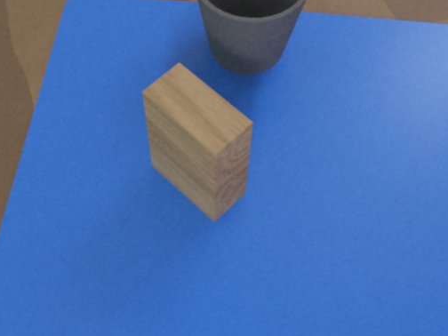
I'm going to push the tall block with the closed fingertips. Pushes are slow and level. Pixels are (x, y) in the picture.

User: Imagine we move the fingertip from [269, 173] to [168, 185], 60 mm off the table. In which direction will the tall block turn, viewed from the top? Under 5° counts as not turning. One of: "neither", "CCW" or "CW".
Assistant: CW
